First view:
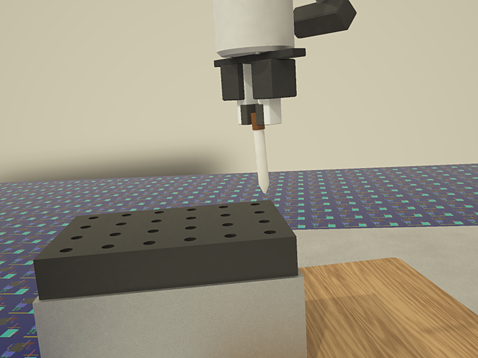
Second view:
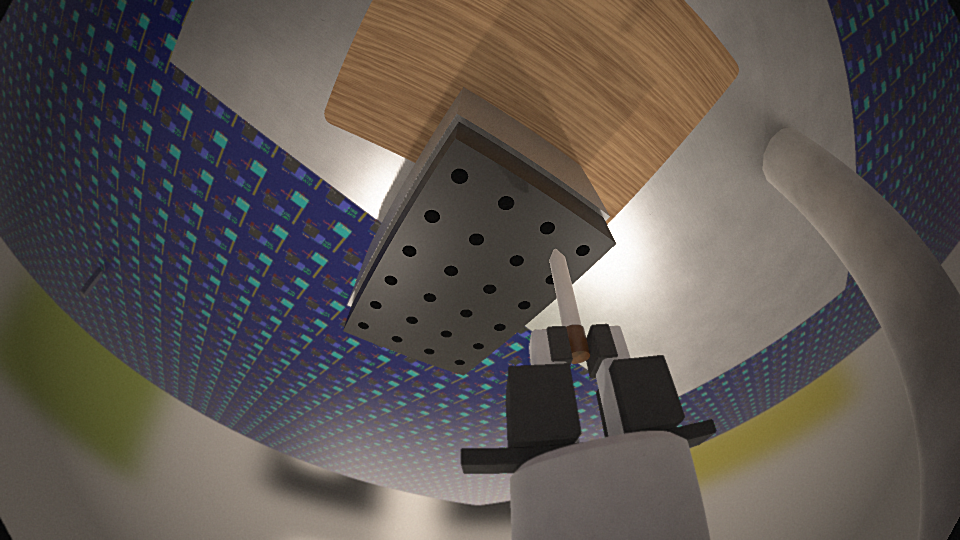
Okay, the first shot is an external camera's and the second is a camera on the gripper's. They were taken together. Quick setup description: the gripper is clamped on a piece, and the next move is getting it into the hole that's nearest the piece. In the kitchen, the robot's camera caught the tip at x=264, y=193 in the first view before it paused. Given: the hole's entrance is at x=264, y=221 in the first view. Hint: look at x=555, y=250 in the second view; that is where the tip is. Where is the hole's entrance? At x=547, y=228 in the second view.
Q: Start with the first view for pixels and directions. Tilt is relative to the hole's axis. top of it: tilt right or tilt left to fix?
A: right

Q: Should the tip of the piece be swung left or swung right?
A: It should be swung left.

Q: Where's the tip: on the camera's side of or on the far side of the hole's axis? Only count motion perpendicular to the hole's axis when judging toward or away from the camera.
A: far side
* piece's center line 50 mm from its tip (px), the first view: x=259, y=134
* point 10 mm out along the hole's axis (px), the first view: x=263, y=210
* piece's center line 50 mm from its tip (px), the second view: x=571, y=323
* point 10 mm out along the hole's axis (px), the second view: x=550, y=237
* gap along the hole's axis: 25 mm
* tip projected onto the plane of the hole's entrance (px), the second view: x=548, y=225
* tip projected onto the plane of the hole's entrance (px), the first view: x=266, y=220
